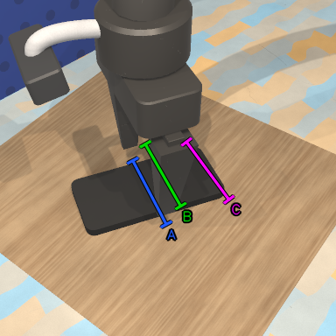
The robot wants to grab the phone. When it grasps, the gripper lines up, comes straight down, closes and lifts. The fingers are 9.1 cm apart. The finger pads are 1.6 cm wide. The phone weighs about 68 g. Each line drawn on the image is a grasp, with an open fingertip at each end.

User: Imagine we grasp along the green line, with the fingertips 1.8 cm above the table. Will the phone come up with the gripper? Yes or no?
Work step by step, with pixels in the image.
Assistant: Open fingertips: [145, 144] and [180, 206]
Way in: clear.
Between the pads: nothing. They close 0.9 cm short of it.
Answer: No
